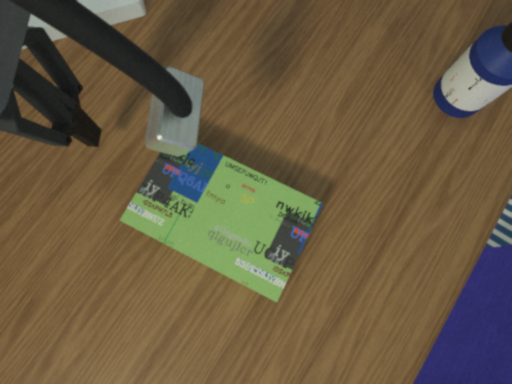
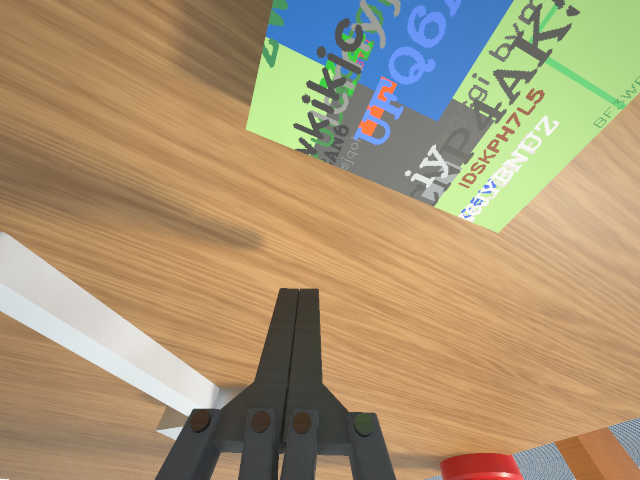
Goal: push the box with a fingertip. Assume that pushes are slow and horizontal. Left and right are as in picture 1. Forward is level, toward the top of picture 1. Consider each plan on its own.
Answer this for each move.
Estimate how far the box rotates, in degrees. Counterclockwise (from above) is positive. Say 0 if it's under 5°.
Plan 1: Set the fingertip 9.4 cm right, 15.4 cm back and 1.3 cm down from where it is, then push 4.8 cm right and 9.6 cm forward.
39
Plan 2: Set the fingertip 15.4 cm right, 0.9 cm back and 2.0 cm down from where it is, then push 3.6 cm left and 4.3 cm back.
0
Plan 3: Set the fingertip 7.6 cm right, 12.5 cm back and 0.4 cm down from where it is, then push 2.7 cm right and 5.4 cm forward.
0
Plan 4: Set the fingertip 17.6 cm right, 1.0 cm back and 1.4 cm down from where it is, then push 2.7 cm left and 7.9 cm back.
-32
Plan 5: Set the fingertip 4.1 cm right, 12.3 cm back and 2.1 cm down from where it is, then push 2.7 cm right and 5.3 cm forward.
-15
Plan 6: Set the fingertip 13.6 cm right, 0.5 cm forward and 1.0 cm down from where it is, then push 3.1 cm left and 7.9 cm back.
0
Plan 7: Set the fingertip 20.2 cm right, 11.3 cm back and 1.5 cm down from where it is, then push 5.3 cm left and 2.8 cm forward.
0
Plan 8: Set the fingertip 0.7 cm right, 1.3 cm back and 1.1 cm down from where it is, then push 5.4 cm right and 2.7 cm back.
0
